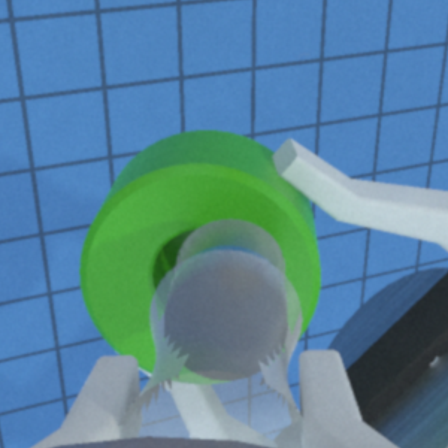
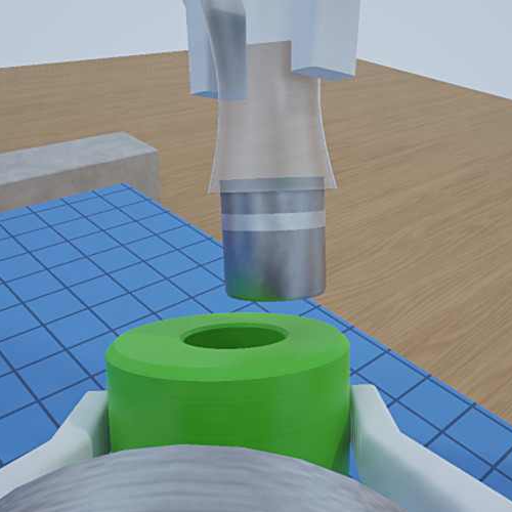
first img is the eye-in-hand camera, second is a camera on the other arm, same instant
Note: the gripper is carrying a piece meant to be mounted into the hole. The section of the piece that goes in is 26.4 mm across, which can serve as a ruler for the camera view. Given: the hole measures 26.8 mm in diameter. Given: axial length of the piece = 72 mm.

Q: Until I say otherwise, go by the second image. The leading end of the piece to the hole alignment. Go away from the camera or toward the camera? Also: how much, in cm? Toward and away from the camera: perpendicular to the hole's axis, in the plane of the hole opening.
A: Away, 0.1 cm
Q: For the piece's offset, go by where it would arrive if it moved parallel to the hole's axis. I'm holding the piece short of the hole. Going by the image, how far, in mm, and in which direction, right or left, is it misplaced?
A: 11 mm, right
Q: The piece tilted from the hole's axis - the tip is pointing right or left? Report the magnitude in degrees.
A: Right, 1°
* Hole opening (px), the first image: (203, 278)
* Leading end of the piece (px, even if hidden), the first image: (230, 267)
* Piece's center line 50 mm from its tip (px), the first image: (220, 381)
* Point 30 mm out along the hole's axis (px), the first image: (194, 334)
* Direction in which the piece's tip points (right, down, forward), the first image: [-0.02, -0.33, 0.94]
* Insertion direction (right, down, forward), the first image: [-0.02, -0.31, 0.95]
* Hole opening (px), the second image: (234, 334)
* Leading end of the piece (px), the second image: (275, 292)
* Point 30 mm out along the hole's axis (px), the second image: (231, 220)
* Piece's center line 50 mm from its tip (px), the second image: (269, 93)
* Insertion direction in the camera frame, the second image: [0.02, 0.99, 0.14]
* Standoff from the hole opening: 1.1 cm
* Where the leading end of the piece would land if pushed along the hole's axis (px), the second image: (276, 334)
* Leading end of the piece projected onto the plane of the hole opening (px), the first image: (232, 249)
